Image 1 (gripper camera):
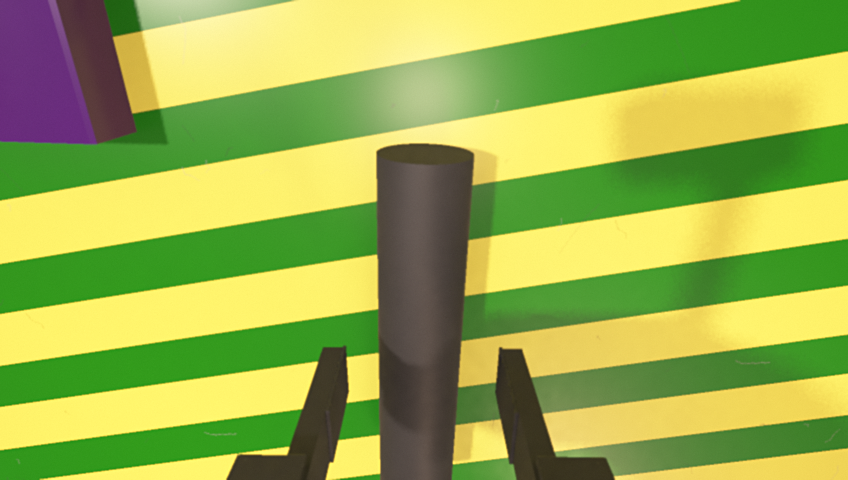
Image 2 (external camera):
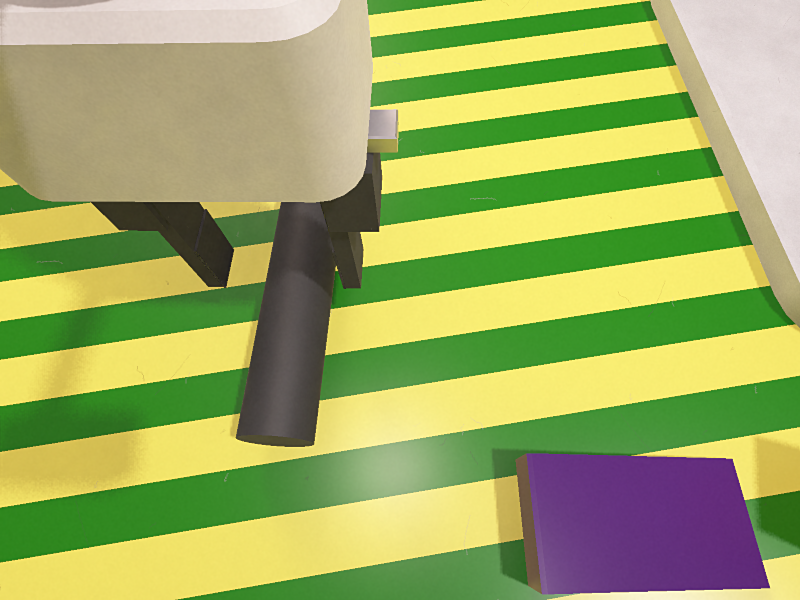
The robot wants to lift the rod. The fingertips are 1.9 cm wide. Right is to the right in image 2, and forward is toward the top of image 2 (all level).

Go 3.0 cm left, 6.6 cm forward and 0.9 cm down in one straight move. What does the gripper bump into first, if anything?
The rod
